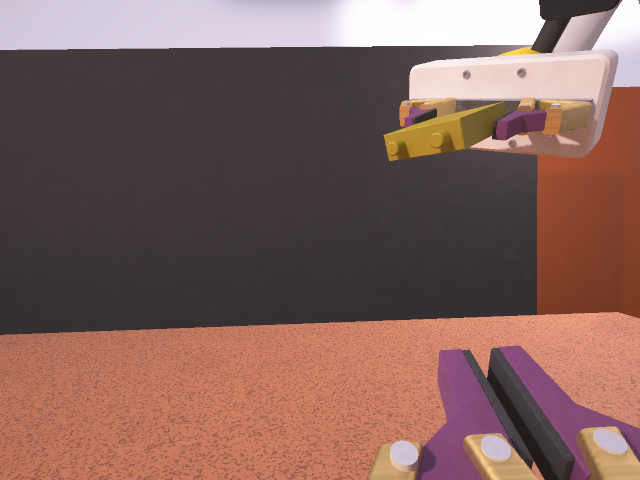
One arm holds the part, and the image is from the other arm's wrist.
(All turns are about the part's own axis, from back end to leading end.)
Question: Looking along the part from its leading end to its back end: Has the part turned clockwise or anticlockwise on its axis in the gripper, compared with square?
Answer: Anticlockwise

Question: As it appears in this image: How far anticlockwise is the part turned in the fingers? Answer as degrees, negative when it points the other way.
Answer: 14

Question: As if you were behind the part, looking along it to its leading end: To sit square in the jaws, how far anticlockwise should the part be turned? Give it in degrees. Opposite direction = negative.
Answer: 14

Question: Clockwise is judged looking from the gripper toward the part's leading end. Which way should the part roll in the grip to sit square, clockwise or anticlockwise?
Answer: Anticlockwise
